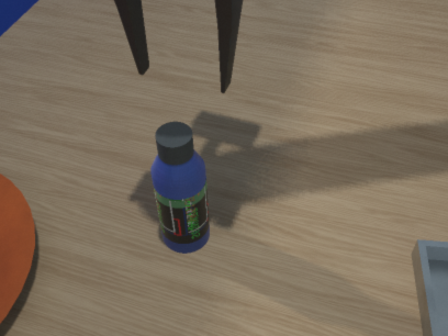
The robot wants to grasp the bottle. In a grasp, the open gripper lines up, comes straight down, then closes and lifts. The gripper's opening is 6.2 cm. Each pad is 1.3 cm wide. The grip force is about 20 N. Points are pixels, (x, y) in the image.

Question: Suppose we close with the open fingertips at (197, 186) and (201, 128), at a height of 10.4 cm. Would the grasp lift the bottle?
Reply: No
